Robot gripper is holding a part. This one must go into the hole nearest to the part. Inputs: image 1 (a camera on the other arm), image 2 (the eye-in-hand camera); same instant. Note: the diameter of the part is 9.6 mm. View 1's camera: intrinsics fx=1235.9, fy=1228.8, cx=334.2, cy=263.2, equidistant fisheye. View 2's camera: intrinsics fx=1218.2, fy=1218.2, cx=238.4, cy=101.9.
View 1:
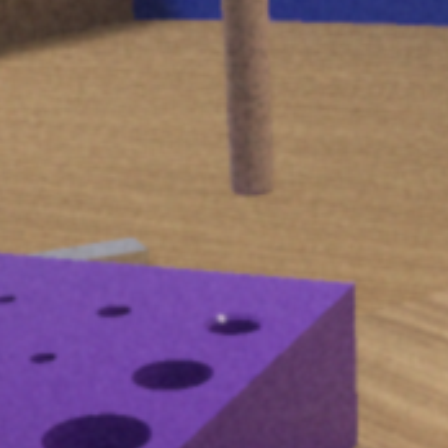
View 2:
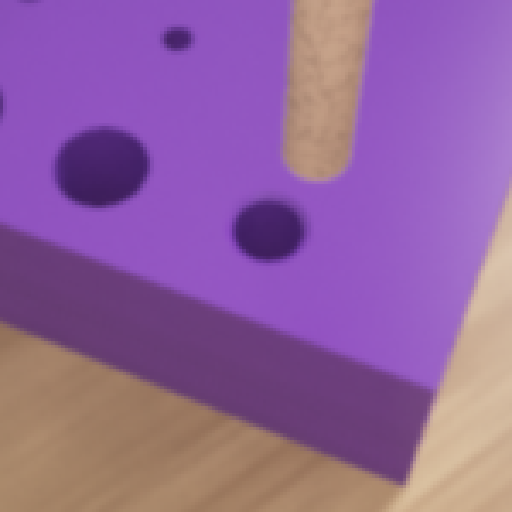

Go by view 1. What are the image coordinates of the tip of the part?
(252, 191)
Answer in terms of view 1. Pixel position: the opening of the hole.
(234, 323)
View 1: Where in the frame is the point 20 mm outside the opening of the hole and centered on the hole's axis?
(229, 235)
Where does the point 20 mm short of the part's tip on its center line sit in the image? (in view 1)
(248, 99)
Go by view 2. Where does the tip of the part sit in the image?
(316, 156)
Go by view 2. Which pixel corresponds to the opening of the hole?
(268, 227)
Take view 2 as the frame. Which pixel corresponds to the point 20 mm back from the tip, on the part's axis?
(325, 67)
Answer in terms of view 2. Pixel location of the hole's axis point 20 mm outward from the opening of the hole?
(270, 157)
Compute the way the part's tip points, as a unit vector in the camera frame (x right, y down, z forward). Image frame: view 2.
[-0.01, 0.60, 0.80]
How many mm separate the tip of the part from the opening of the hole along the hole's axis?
27.9 mm
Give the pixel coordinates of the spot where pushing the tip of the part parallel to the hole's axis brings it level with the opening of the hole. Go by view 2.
(307, 255)
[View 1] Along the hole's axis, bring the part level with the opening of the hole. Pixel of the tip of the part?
(258, 313)
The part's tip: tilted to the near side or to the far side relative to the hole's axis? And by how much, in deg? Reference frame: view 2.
0°
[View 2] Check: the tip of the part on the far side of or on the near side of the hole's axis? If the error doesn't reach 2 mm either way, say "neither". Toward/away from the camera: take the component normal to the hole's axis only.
Near side
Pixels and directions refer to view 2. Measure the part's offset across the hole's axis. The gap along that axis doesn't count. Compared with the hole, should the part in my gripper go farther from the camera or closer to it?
It should go farther from the camera.
